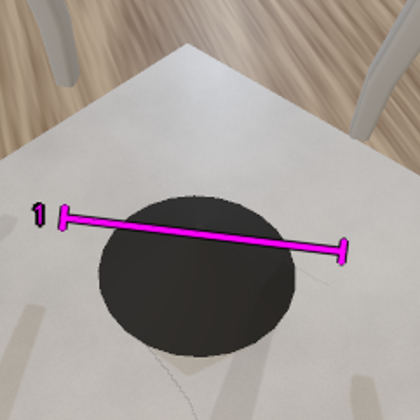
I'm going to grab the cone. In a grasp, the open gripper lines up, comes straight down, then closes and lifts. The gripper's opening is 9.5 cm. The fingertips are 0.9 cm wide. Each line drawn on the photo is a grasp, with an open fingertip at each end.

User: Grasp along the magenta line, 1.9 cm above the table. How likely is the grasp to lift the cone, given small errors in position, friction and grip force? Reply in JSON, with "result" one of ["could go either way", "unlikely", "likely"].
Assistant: {"result": "unlikely"}
